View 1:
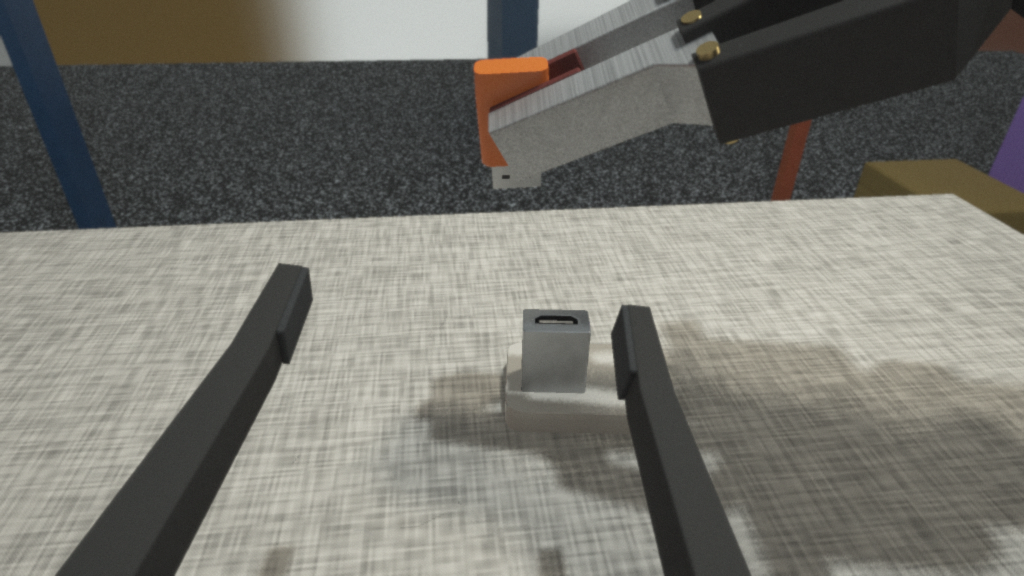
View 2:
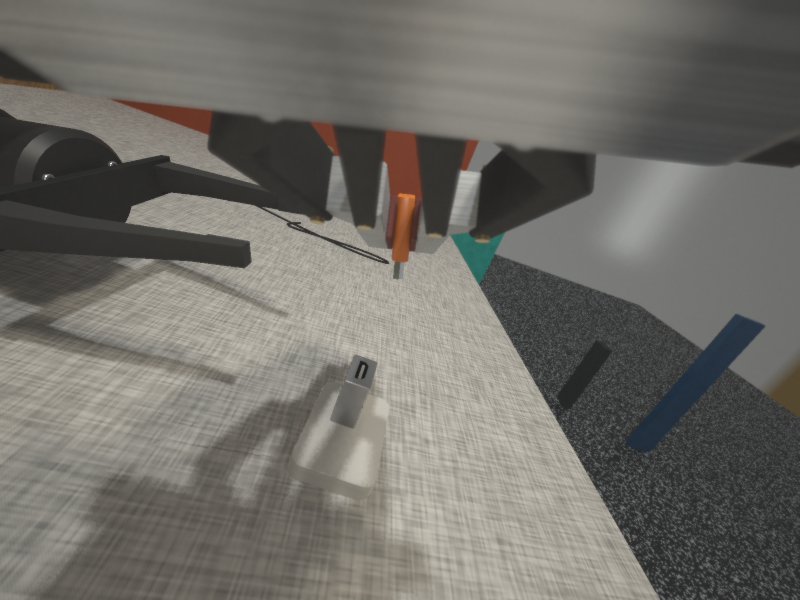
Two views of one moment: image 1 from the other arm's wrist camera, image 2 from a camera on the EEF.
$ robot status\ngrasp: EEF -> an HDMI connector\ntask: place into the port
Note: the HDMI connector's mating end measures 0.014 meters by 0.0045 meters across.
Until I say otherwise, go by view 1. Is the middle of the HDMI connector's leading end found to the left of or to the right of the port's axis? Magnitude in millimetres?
Left, 14.1 mm

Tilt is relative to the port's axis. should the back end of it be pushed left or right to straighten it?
right

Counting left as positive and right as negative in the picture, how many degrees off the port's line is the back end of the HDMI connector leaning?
3°

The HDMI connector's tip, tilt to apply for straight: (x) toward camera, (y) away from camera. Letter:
x

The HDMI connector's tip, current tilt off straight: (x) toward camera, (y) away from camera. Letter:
y

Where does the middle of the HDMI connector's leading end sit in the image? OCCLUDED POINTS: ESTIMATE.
(516, 183)

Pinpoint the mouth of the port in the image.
(556, 319)

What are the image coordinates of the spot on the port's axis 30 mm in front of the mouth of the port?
(561, 241)

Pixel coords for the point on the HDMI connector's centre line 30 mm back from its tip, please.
(512, 91)

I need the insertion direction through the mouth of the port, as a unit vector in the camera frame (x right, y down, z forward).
[-0.01, 0.84, 0.54]

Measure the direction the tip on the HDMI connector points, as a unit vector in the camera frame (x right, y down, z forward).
[0.05, 0.68, 0.73]

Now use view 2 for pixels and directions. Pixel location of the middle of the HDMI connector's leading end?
(398, 275)

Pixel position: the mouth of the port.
(362, 370)

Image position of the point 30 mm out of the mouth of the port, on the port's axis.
(381, 321)

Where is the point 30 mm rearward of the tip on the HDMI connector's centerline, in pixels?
(405, 212)

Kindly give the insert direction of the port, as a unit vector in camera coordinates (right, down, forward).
[-0.34, 0.85, 0.39]

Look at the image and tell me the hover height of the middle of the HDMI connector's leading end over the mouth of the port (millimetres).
49.1 mm

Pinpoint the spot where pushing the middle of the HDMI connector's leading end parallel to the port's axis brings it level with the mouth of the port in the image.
(367, 354)

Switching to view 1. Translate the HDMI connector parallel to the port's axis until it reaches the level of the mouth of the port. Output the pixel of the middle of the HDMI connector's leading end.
(514, 318)

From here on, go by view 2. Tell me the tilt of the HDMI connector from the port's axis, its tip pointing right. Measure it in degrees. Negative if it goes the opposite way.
14

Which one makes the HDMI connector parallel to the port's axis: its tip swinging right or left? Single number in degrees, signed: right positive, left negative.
-14
